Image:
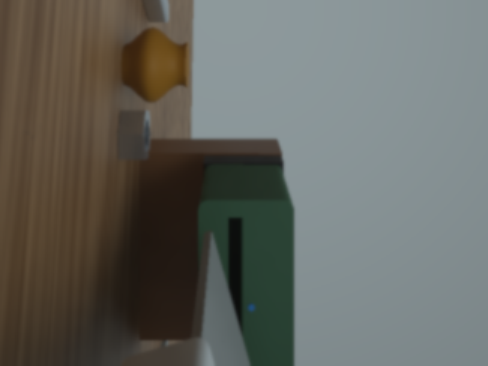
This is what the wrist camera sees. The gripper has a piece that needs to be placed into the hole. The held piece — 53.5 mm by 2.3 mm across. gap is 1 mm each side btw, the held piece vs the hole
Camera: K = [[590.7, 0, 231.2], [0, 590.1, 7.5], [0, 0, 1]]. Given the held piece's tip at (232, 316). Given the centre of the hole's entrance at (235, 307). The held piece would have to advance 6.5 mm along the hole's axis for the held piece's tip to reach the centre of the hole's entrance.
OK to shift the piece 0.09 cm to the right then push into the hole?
No. Roll the piece 16 degrees clockwise, as seen from its rear end. Then make that move, and guide it straight in.
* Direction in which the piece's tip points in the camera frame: [0.00, 0.00, 1.00]
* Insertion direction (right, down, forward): [0.00, 0.00, 1.00]
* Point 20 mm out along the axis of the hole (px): (235, 343)
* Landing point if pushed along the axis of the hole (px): (232, 306)
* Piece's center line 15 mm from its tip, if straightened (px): (232, 345)
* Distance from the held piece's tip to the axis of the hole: 0.10 cm
